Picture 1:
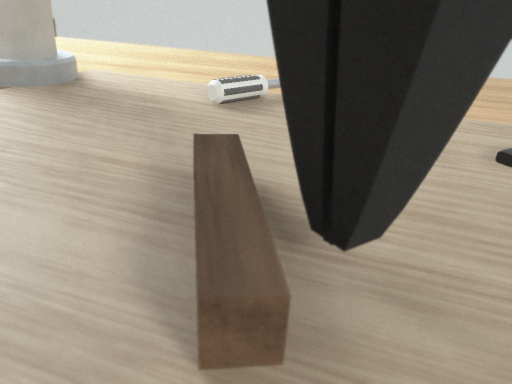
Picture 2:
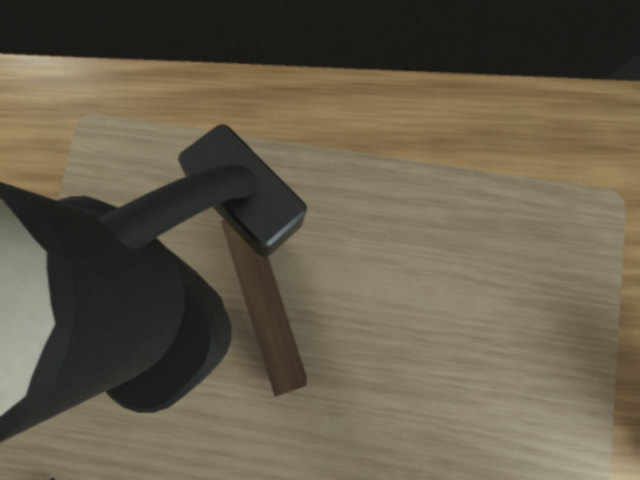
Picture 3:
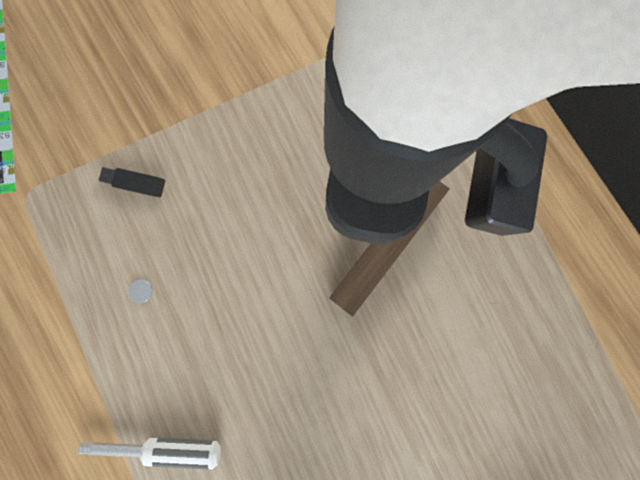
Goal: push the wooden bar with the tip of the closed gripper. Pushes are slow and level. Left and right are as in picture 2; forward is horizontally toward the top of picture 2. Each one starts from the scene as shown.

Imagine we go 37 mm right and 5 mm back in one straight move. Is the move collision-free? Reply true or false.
false

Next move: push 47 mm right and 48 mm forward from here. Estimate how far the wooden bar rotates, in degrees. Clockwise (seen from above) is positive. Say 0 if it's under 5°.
31

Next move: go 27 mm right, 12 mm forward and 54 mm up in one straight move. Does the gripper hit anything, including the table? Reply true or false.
false

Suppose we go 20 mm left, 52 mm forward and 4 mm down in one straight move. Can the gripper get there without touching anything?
Yes.

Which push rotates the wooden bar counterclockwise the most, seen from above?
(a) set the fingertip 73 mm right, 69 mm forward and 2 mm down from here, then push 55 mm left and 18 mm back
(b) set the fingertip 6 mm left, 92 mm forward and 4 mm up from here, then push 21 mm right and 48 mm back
(a)

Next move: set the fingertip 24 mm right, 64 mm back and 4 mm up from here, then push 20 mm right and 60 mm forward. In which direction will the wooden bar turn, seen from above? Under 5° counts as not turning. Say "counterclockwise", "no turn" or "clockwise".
counterclockwise

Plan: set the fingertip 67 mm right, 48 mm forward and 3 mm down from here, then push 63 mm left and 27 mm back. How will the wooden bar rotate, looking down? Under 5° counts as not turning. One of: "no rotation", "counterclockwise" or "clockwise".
counterclockwise

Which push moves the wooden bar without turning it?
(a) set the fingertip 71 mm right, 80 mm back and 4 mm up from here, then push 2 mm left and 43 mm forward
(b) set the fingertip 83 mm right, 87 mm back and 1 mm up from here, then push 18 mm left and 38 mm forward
(b)

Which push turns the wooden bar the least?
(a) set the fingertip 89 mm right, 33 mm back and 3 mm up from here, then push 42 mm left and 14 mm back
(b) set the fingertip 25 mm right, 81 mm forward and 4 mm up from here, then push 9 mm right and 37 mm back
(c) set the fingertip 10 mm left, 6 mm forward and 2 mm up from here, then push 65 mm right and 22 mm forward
(b)

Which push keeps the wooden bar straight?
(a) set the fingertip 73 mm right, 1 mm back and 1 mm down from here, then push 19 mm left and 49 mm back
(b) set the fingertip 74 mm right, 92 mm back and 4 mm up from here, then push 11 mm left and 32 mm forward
(b)

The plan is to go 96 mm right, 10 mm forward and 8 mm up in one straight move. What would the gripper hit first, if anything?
The wooden bar

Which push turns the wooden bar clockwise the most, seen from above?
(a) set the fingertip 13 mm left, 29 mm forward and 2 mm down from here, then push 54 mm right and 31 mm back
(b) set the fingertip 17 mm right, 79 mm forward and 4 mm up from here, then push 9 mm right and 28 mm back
(a)
